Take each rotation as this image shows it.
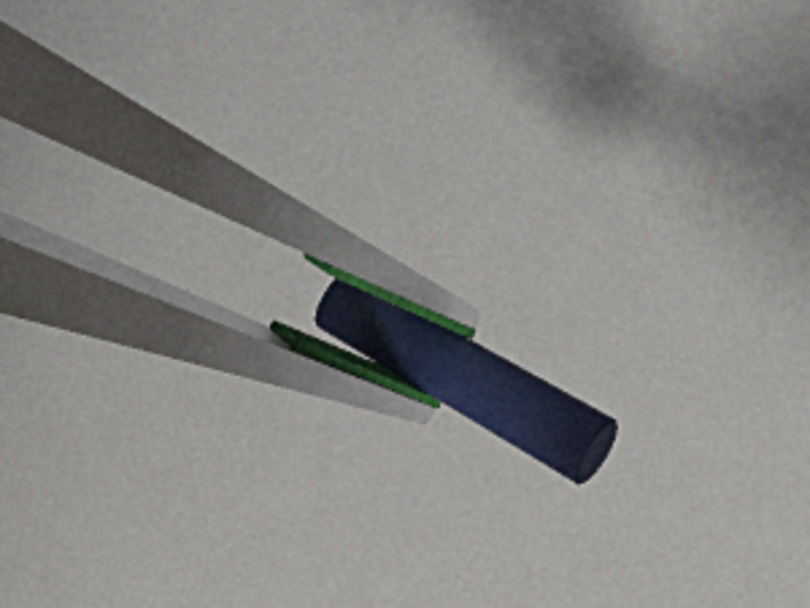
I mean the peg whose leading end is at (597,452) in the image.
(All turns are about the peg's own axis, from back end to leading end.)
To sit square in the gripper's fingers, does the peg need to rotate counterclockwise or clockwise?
Counterclockwise
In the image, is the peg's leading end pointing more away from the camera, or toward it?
Toward
